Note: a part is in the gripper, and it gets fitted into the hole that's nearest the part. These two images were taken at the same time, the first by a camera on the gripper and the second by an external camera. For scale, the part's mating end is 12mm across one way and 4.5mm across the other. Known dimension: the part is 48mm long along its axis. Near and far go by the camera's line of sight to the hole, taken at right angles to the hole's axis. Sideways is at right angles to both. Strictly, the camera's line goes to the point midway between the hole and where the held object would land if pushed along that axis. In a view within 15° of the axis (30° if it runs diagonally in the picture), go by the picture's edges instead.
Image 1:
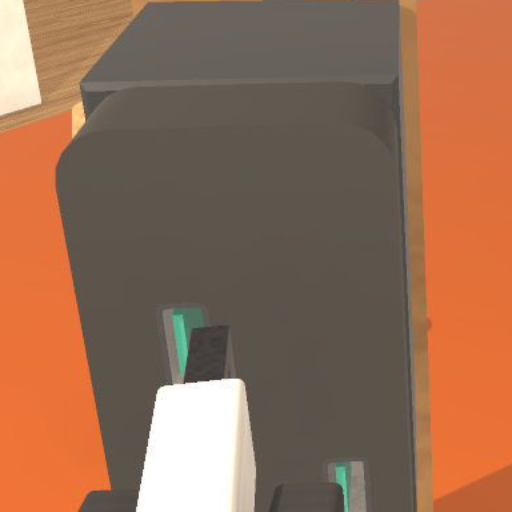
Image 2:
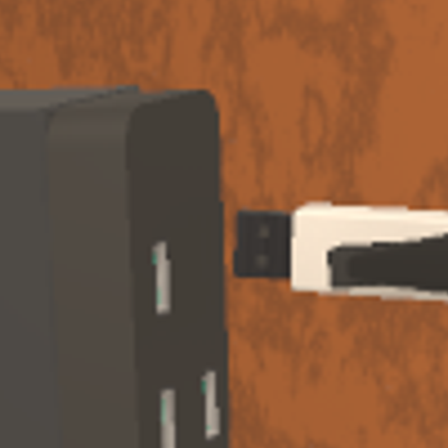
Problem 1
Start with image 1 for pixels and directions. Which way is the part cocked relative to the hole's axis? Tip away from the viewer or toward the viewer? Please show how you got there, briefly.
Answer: If it were straight, the part would be seen about 35° from end-on
It's seen about 38° from end-on
Its back end leans 38 - 35 = 3° away from the viewer, so its tip points toward the viewer
Answer: Toward

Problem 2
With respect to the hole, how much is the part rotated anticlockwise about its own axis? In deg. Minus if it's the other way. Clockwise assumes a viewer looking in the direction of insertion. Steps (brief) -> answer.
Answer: Across its tip, its midline runs from (196, 366) to (234, 362)
Matched to the hole, that would run from (196, 366) to (234, 362)
So it's rolled about 0°
Answer: 0

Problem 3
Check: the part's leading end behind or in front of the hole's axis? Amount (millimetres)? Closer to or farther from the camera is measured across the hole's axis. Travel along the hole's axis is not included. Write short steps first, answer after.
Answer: Image 1: tip at (215, 364), hole at (187, 347)
Image 2: tip at (237, 242), hole at (161, 278)
Let g be the gap along the axis, d the offset away from image 1's camera, and s the offset to the right in image 1
s ≈ 4.0 mm
In image 1 it looks 1.1 mm out along the axis: 0.57 g + 0.82 d - 0.02 s = 1.1
In image 2 it looks 14.1 mm out along the axis: 0.91 g - 0.09 d + 0.41 s = 14.1
Solving: g = 12.9 mm, d = -7.6 mm
Answer: 7.6 mm in front

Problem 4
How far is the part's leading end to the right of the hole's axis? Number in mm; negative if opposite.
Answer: 4.0
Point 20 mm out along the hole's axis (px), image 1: (156, 440)
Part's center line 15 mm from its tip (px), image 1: (206, 448)
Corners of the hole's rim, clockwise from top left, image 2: (154, 246), (166, 242), (168, 309), (157, 314)
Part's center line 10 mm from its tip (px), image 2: (288, 246)
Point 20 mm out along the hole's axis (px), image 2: (259, 278)
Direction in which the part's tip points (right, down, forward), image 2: [-0.91, -0.15, 0.40]
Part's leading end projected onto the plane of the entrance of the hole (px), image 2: (174, 243)
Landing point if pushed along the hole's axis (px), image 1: (231, 309)
